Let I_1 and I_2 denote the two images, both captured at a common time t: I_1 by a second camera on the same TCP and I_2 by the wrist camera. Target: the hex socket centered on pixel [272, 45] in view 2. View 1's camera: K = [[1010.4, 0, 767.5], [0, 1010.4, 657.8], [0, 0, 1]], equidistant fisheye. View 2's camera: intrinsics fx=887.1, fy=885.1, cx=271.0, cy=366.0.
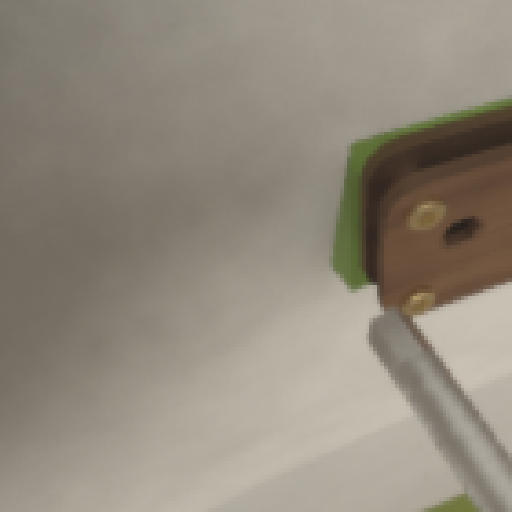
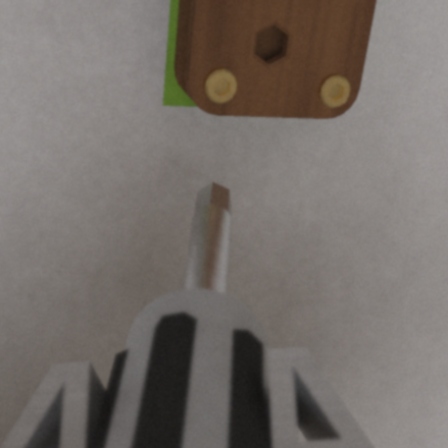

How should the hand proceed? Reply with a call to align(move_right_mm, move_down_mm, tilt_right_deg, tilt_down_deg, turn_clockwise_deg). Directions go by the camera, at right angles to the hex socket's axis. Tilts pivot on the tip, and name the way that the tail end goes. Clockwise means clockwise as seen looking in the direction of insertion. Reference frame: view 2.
align(17.1, -17.7, 19, 3, 12)
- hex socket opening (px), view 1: (462, 233)
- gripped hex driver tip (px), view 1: (387, 326)
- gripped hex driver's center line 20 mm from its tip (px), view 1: (454, 424)
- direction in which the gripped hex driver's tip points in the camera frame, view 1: [-0.59, -0.73, 0.35]
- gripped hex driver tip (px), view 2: (214, 198)
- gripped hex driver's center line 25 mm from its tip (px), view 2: (207, 265)
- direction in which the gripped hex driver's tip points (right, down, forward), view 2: [-0.01, -0.53, 0.85]
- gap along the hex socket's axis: 19.2 mm
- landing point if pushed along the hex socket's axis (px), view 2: (182, 157)
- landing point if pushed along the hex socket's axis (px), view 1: (332, 215)
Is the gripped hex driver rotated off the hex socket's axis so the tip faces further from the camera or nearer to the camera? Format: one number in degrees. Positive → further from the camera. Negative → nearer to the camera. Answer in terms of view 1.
19
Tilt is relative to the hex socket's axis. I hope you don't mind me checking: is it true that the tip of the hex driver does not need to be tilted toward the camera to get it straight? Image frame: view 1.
No
